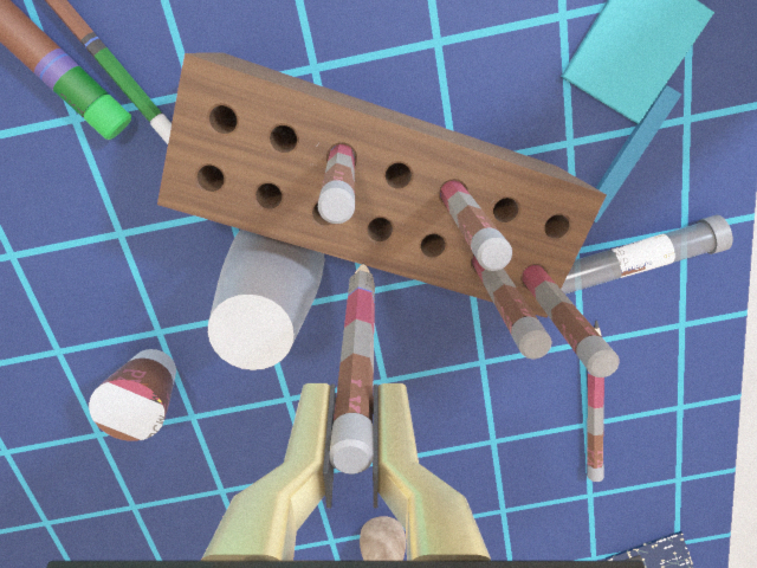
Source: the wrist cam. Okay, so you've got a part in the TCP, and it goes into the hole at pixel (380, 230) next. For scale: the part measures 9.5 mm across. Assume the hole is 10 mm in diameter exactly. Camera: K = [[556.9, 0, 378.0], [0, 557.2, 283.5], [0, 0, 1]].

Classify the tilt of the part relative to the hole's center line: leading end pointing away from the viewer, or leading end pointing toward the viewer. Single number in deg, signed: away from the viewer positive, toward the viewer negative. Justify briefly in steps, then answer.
Leading end at x=363, y=263
50 mm back along its center line: x=359, y=325
If it were straight, that would be at x=365, y=321
The difference has a component of 4.1 px away from the viewer
At about 2.9 px/mm, that's 4.1 / 2.9 = 1.4 mm
Its rear end leans asin(1.4 / 50) = 2° that way, so its leading end points toward the viewer
Answer: -2

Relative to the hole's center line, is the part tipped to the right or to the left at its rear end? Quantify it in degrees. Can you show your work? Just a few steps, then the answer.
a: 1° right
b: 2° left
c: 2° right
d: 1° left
Leading end at x=363, y=263
50 mm back along its center line: x=359, y=325
If it were straight, that would be at x=365, y=321
The difference has a component of 6.8 px to the left
At about 3.24 px/mm, that's 6.8 / 3.24 = 2.1 mm
Its rear end leans asin(2.1 / 50) = 2° that way, so its leading end points to the right
Answer: b

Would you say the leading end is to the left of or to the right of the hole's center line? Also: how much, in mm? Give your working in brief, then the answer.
Leading end at x=363, y=263, hole at x=380, y=230
Gap along the axis ≈ 5.4 mm
Pushed straight in, it lands at x=363, y=258
Its miss has a component of 19.2 px to the left
Scale that way ≈ 2.53 px/mm
Offset = 19.2 / 2.53 = 7.6 mm
Answer: 7.6 mm left

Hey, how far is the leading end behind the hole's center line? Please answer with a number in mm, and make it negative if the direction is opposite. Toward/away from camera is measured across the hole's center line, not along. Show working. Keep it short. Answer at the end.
Leading end at x=363, y=263, hole at x=380, y=230
Gap along the axis ≈ 5.4 mm
Pushed straight in, it lands at x=363, y=258
Its miss has a component of 27.1 px away from the viewer
Scale that way ≈ 2.4 px/mm
Offset = 27.1 / 2.4 = 11.3 mm
Answer: 11.3

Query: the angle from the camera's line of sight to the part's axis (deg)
23

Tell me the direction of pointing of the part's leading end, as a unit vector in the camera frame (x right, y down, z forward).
[0.00, -0.42, 0.91]
